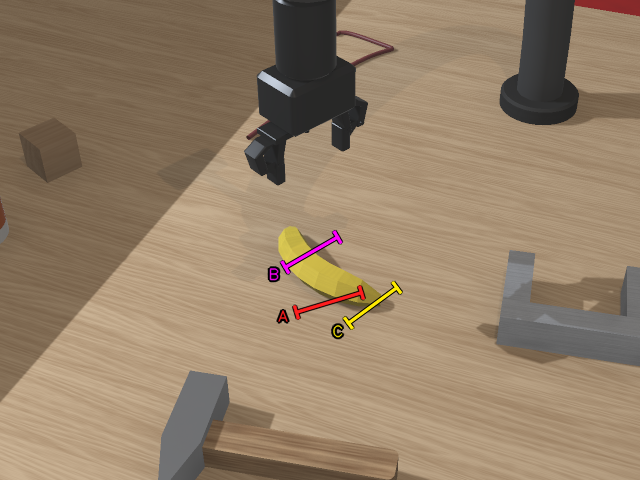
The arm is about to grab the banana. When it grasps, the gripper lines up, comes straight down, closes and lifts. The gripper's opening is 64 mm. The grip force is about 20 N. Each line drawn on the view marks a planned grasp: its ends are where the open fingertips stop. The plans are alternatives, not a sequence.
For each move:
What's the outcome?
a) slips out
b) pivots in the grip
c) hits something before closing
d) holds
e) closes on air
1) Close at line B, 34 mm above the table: e
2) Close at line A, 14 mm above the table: c
